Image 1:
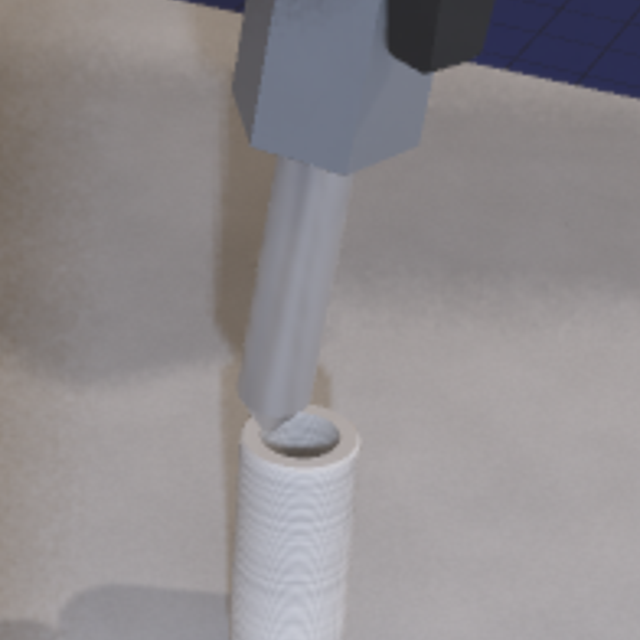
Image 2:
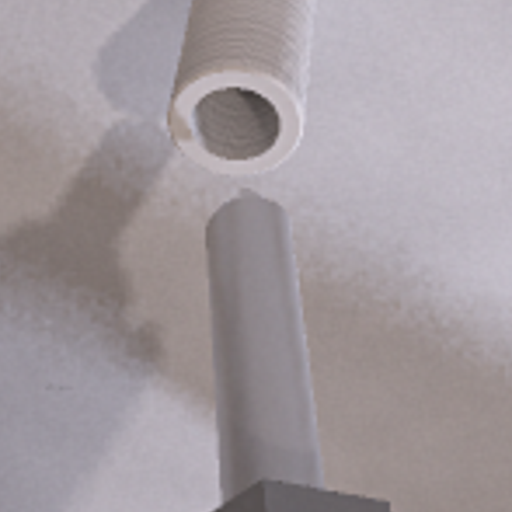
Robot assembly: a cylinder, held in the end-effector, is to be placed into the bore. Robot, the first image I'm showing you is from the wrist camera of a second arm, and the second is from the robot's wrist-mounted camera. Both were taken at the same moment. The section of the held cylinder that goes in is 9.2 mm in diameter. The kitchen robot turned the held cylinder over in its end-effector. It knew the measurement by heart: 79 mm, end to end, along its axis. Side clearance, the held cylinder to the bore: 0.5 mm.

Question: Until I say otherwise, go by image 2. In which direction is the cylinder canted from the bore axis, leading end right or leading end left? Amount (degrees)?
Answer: Left, 9°
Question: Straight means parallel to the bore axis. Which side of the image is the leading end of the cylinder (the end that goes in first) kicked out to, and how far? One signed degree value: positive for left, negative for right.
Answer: 9°
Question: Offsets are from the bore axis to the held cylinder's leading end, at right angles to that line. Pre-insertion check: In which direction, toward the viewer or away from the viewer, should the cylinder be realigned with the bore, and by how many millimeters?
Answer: Toward the viewer, 6.1 mm
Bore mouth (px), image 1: (300, 435)
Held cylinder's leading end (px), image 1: (267, 426)
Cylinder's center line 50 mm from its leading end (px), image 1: (330, 86)
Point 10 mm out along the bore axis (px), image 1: (304, 366)
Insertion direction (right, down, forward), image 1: [-0.06, 0.93, 0.36]
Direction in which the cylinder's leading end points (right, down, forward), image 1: [-0.16, 0.87, 0.47]
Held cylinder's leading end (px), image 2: (245, 195)
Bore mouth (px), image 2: (235, 124)
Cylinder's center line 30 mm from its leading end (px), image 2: (266, 417)
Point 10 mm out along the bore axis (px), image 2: (225, 186)
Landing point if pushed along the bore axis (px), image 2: (248, 169)
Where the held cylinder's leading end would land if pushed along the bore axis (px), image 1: (265, 455)
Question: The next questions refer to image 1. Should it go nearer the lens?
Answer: No
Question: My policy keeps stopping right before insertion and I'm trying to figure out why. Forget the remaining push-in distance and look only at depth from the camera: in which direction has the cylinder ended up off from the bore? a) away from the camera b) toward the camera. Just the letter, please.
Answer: b
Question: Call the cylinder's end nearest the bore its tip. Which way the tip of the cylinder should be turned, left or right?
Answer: It should be turned to the right.
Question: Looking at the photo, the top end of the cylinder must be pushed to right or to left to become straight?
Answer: left
